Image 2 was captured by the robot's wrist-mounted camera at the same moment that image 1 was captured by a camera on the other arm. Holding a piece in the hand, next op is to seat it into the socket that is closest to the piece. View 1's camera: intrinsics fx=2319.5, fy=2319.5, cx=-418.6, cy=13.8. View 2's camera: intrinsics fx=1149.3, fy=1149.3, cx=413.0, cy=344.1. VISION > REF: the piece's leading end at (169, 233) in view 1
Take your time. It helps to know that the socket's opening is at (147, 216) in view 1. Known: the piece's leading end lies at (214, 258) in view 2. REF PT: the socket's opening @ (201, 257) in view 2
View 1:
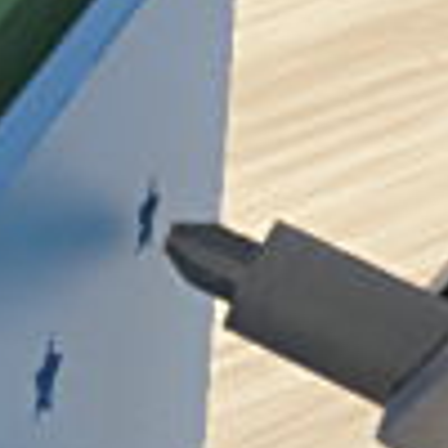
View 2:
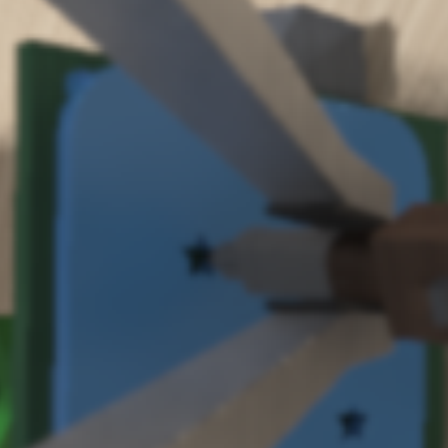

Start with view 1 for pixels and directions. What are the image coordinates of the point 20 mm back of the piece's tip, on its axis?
(383, 338)
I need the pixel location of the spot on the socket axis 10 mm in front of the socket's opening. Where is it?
(260, 238)
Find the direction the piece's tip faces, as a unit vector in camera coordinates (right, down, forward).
[-0.83, -0.42, 0.37]
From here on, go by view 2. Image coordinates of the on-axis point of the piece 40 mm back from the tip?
(424, 271)
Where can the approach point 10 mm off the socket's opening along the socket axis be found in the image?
(236, 256)
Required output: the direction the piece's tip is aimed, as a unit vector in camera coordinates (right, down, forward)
[-0.86, -0.09, 0.50]
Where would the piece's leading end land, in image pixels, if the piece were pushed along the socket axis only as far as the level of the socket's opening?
(207, 258)
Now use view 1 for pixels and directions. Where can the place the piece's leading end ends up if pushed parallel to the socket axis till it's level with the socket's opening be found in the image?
(146, 229)
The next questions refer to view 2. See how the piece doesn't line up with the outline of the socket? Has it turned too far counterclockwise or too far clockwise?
counterclockwise
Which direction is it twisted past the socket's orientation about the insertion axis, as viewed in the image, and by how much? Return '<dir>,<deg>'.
counterclockwise,27
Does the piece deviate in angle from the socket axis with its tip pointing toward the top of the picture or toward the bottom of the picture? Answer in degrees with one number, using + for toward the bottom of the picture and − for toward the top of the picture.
-5
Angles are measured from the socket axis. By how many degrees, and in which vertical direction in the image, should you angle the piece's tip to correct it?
5° down
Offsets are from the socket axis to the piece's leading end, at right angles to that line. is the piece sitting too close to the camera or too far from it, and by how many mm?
too far from the camera, 1 mm
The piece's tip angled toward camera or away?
toward
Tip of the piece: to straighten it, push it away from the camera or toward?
Away
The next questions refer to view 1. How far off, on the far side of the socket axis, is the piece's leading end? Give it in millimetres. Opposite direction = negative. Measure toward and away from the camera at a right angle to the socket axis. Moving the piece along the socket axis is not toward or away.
+1
